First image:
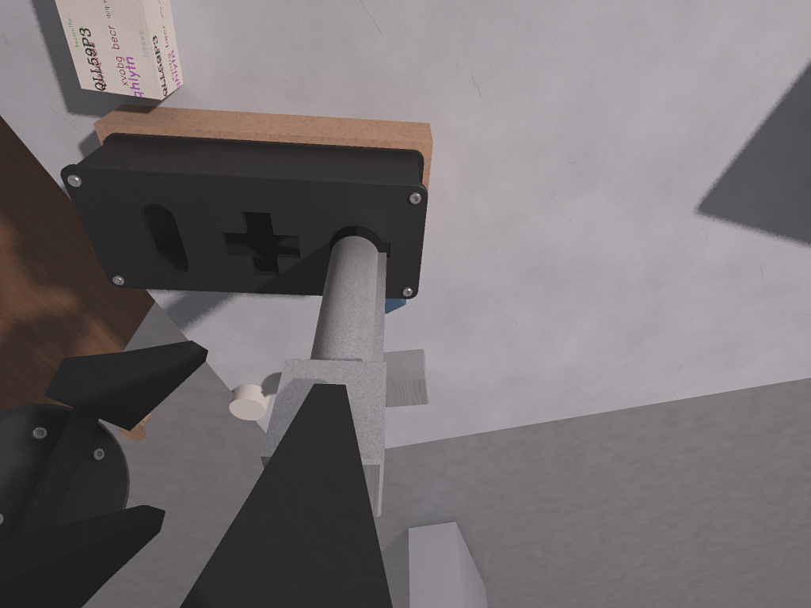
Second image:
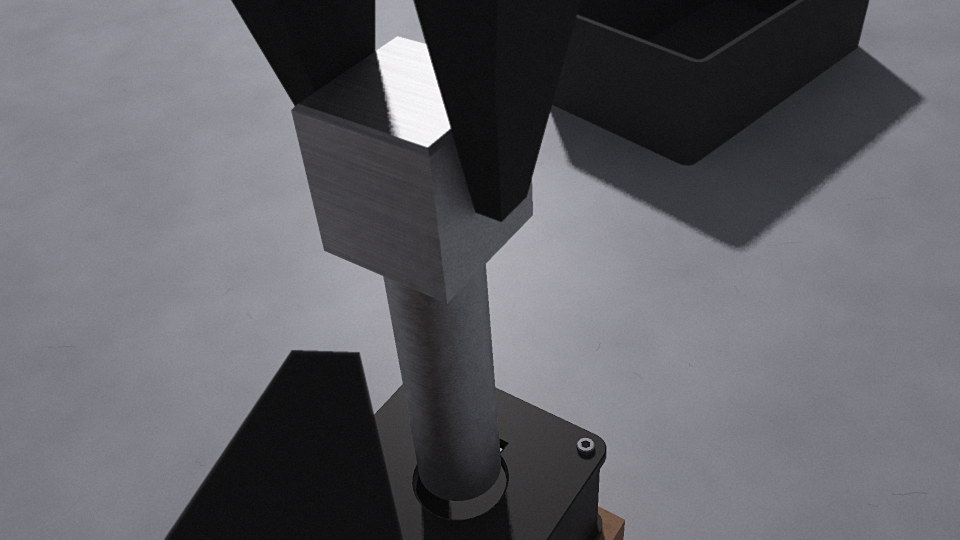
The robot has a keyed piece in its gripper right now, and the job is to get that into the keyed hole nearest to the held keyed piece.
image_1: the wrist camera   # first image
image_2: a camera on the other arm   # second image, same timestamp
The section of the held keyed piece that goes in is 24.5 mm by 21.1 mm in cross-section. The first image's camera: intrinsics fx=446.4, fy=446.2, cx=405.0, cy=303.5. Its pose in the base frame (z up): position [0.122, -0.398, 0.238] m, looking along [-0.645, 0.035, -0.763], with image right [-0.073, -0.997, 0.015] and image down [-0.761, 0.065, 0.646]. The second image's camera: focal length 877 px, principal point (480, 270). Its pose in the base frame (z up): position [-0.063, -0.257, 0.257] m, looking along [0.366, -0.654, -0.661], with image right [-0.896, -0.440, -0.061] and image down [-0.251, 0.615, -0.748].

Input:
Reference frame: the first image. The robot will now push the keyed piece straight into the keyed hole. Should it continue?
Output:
Yes. It's lined up and straight, so push it straight in.
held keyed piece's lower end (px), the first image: (355, 255)
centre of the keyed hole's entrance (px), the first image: (355, 249)
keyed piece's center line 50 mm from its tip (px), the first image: (345, 333)
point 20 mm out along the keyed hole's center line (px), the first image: (352, 276)
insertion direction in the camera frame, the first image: [-0.02, -0.65, 0.76]
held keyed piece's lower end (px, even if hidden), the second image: (459, 466)
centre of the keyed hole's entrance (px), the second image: (460, 477)
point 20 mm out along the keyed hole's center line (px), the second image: (454, 429)
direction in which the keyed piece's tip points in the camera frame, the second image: [0.06, 0.75, 0.66]
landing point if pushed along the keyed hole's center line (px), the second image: (461, 477)
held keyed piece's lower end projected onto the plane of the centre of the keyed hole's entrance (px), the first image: (355, 250)

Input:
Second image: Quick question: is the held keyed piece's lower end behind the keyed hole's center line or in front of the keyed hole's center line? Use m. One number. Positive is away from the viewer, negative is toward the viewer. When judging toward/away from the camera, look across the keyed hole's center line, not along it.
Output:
0.000
